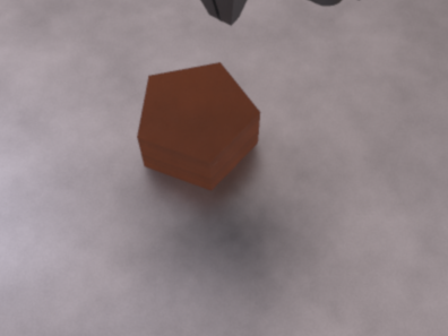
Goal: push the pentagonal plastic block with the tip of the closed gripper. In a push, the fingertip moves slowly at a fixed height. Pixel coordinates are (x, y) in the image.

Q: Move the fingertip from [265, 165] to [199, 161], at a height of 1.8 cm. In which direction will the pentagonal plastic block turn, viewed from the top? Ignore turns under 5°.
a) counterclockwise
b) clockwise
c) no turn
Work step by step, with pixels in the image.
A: In the image, it goes mostly left.
The center of mass is at [196, 124].
The push's line passes below the center of mass.
Pushing left, below the center of mass, turns it clockwise.
Answer: b
